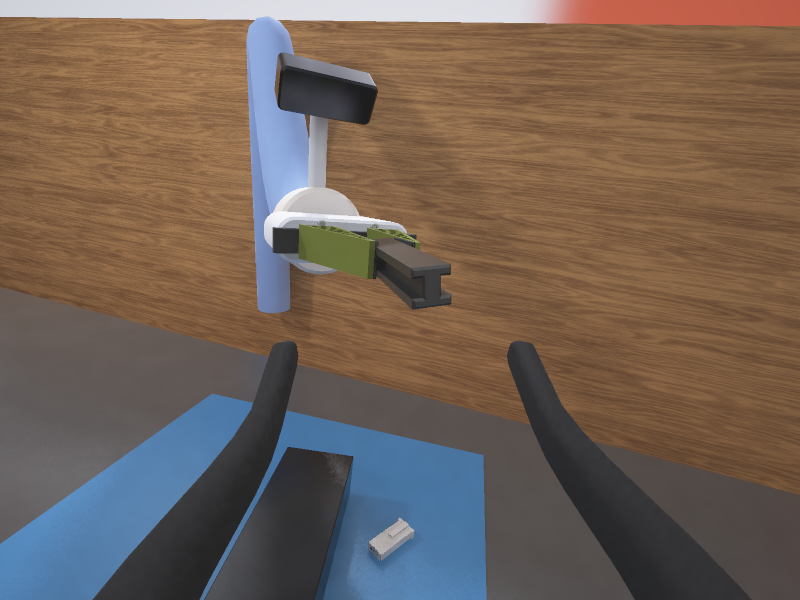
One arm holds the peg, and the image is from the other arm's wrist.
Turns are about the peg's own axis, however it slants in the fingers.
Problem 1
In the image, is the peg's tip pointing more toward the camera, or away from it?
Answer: Toward

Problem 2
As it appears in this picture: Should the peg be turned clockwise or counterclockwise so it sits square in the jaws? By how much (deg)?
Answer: Clockwise, 8 degrees

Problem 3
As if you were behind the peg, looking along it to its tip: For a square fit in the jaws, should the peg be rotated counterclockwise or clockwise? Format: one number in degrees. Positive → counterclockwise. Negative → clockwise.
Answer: 8

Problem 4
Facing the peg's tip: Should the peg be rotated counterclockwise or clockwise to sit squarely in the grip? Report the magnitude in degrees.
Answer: Clockwise, 8 degrees

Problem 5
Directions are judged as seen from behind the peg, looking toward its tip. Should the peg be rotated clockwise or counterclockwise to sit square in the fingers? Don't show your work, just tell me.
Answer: Counterclockwise
